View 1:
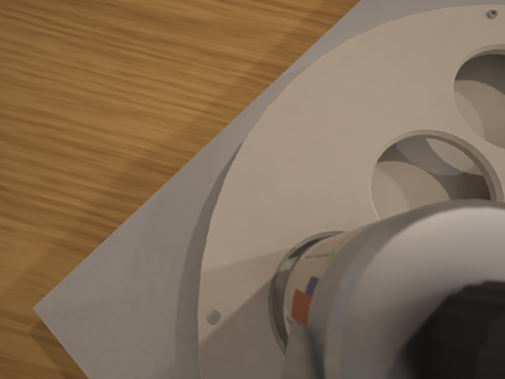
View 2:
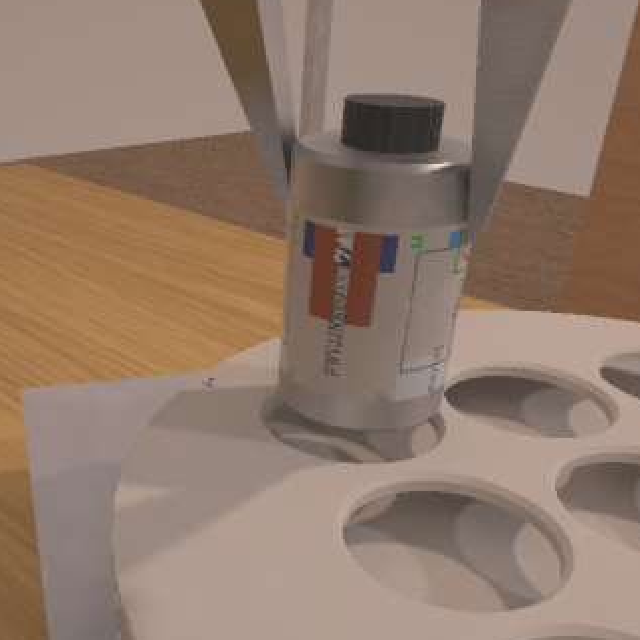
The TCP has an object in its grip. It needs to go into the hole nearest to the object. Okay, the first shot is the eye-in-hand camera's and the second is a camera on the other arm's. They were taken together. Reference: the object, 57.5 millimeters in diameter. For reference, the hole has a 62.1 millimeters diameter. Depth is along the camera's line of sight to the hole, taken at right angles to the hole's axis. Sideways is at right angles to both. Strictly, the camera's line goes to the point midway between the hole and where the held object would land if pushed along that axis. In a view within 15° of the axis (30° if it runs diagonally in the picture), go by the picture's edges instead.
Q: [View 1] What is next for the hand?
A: It's lined up and straight, so push it straight in.
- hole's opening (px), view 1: (341, 305)
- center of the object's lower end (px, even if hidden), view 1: (348, 304)
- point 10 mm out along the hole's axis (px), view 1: (348, 308)
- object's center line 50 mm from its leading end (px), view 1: (408, 330)
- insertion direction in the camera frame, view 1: [0.00, 0.25, 0.97]
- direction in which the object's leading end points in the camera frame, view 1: [-0.01, 0.25, 0.97]
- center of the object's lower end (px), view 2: (358, 395)
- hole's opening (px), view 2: (352, 416)
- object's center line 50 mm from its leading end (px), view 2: (375, 253)
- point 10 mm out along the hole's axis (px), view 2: (355, 390)
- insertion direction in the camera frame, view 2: [-0.03, 0.84, 0.54]
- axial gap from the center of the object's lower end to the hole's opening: 8.2 mm
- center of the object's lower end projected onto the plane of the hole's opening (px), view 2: (355, 415)
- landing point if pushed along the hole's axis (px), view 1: (343, 302)
